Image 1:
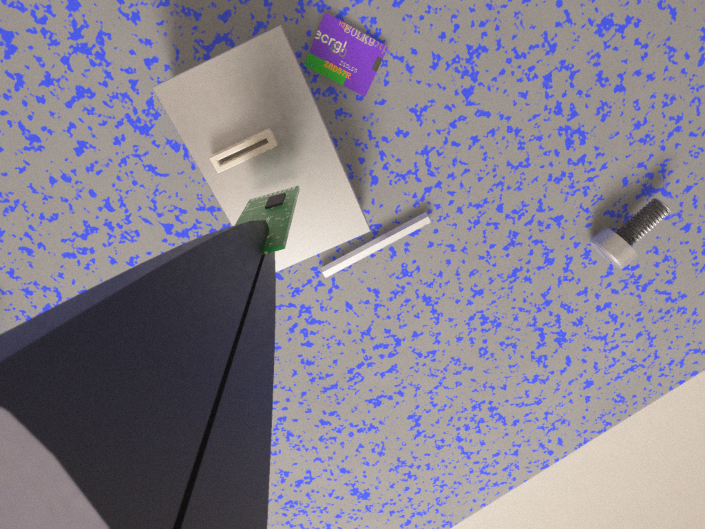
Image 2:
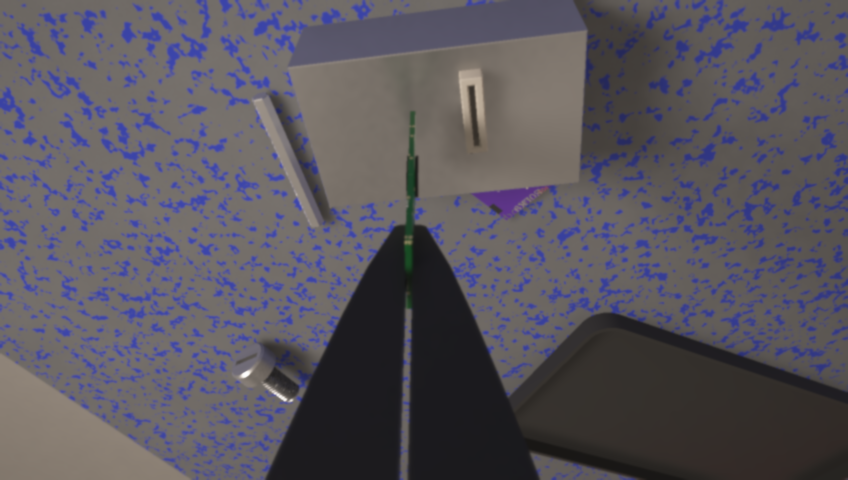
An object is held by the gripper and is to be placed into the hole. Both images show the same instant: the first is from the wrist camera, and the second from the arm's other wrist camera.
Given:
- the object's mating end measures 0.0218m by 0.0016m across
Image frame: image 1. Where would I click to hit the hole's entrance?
[243, 151]

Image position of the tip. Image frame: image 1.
[274, 194]

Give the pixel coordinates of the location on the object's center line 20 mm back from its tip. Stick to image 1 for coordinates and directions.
[268, 208]

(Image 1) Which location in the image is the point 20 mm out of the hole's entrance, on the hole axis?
[236, 161]

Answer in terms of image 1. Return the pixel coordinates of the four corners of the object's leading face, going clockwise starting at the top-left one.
[249, 199], [298, 185], [299, 188], [250, 202]

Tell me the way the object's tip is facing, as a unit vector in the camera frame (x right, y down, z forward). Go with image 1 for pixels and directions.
[-0.04, -0.42, 0.91]

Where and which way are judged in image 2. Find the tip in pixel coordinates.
[413, 141]

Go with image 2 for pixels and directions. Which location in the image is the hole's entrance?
[474, 117]

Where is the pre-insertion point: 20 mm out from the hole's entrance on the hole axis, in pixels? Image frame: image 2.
[478, 152]

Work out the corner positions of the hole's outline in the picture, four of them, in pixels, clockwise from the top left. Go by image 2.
[468, 86], [474, 86], [479, 146], [473, 147]

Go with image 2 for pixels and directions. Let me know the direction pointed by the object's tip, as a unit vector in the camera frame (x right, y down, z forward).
[0.00, -0.62, 0.78]

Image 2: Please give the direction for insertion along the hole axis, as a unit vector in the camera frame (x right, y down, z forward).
[0.01, -0.67, 0.75]

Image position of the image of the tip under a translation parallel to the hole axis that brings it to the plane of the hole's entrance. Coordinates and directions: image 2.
[413, 135]

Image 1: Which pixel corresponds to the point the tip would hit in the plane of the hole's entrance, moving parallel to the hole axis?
[275, 192]

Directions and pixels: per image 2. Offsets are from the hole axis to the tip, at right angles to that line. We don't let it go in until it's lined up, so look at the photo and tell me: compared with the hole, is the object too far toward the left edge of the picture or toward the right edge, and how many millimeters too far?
Toward the left edge, 20.1 mm

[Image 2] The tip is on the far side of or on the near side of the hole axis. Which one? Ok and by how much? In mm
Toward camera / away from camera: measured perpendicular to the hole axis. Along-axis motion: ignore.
Far side, 5.9 mm

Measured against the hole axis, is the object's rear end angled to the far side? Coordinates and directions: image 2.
No

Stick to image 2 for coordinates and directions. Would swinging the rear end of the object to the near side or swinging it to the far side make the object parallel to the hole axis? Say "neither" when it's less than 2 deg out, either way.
Far side

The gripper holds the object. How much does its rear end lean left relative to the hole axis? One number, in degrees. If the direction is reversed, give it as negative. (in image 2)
-1

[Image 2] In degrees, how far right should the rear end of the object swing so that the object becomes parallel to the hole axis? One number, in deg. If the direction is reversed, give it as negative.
-1

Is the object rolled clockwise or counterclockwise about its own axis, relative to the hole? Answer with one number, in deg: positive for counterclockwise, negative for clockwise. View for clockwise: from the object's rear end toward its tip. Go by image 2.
-8

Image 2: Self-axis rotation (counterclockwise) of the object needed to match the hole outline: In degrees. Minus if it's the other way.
+8
